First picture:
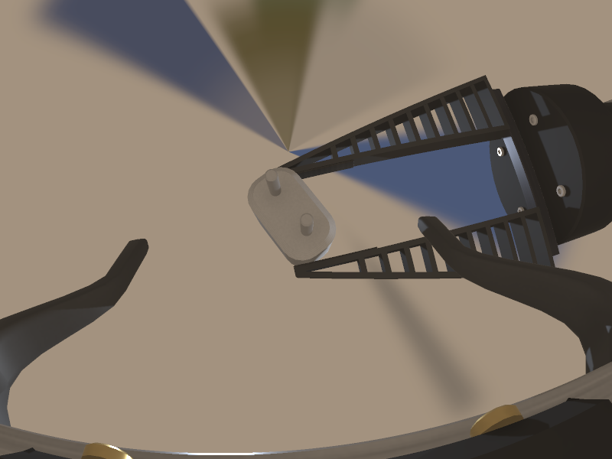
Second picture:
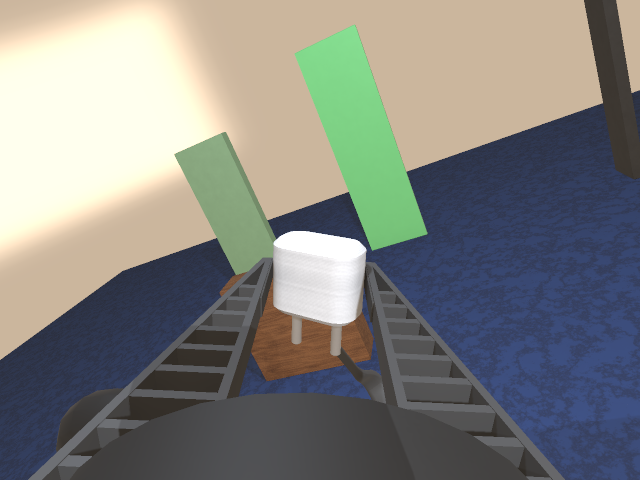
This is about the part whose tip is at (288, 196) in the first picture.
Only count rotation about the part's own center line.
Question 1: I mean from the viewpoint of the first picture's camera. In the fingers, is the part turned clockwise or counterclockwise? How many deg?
25° counterclockwise
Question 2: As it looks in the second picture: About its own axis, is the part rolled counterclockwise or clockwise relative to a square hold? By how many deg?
25° clockwise
